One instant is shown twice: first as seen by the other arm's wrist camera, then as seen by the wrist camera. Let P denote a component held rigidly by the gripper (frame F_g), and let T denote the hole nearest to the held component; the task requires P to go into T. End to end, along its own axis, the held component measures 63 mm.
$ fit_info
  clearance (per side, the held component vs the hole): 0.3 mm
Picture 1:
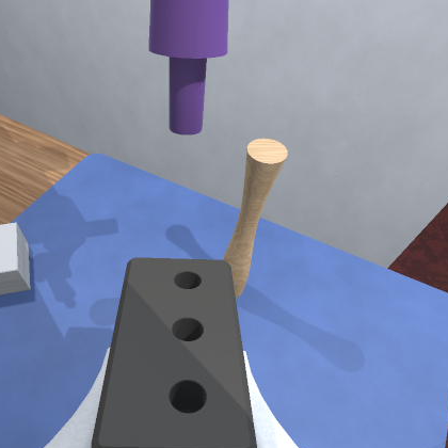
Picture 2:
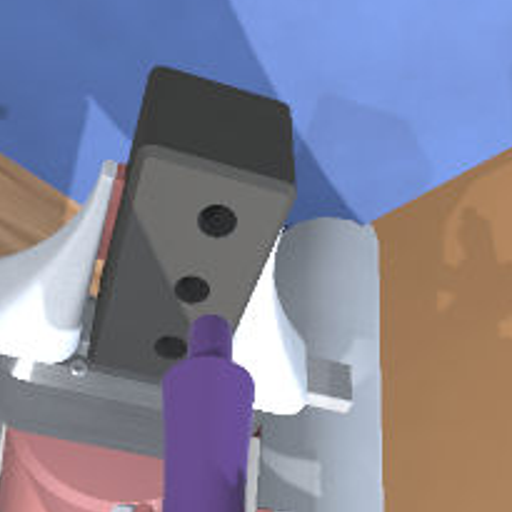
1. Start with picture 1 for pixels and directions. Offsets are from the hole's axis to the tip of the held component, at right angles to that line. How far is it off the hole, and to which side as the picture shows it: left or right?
2 mm to the left

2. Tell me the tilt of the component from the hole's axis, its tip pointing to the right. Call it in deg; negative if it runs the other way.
0

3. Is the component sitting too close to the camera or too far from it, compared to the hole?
Too far

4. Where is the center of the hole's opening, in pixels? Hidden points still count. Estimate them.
(187, 279)

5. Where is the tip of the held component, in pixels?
(185, 129)

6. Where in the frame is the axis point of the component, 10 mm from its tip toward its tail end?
(187, 72)

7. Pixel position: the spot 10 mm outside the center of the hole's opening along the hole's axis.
(189, 250)

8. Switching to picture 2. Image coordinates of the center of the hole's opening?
(217, 221)

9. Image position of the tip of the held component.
(210, 329)

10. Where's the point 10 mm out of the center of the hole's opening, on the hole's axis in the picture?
(215, 253)

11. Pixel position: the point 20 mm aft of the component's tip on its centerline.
(207, 422)

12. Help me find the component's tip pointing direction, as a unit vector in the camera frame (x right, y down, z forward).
[0.03, -0.79, 0.61]

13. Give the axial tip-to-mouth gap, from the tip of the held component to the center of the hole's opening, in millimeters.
37 mm

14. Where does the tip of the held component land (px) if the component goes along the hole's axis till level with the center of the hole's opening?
(215, 196)

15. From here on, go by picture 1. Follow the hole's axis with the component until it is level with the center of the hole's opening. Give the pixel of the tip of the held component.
(181, 267)

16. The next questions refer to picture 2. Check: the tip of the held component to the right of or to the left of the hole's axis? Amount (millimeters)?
0 mm
